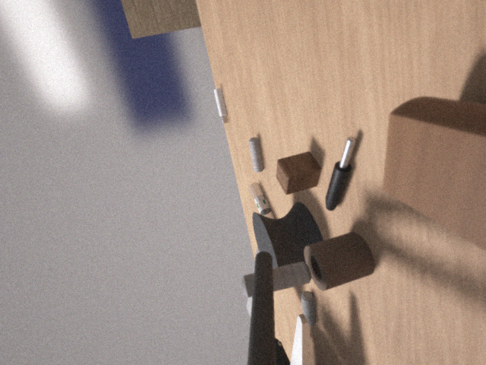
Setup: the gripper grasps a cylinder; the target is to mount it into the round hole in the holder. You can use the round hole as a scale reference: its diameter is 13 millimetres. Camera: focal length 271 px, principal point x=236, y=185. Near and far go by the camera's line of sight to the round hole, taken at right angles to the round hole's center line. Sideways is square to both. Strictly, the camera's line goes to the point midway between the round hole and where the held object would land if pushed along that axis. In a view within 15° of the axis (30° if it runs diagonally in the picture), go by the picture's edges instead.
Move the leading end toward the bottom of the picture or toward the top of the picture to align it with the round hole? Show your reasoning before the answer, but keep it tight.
Leading end at x=309, y=271, round hole at x=314, y=268
Gap along the axis ≈ 2.8 mm
Pushed straight in, it lands at x=313, y=269
Its miss has a component of 1.6 px toward the bottom of the picture
Scale that way ≈ 1.95 px/mm
Offset = 1.6 / 1.95 = 0.8 mm
=> Up

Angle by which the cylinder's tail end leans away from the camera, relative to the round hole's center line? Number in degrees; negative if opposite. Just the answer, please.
+6

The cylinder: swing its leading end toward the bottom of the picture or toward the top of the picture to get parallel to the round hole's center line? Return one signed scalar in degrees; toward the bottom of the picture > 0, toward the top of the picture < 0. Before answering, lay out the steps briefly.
Leading end at x=309, y=271
30 mm back along its center line: x=256, y=284
If it were straight, that would be at x=257, y=288
The difference has a component of 4.8 px toward the top of the picture
At about 1.97 px/mm, that's 4.8 / 1.97 = 2.4 mm
Its tail end leans asin(2.4 / 30) = 5° that way, so its leading end points toward the bottom of the picture
=> -5

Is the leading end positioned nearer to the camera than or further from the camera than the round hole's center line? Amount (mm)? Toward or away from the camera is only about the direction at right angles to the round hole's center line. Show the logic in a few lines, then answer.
Leading end at x=309, y=271, round hole at x=314, y=268
Gap along the axis ≈ 2.8 mm
Pushed straight in, it lands at x=313, y=269
Its miss has a component of 1.4 px further from the camera
Scale that way ≈ 0.58 px/mm
Offset = 1.4 / 0.58 = 2.4 mm
=> Further, 2.4 mm

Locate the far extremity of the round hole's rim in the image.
x=311, y=269

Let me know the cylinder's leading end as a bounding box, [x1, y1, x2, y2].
[306, 264, 311, 278]

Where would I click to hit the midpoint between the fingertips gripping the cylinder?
x=263, y=278

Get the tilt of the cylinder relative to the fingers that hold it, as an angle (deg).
79°

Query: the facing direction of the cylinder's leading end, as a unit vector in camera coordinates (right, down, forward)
[0.97, -0.22, 0.02]

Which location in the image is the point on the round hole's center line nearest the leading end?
x=309, y=269

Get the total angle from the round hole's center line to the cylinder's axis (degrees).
8°
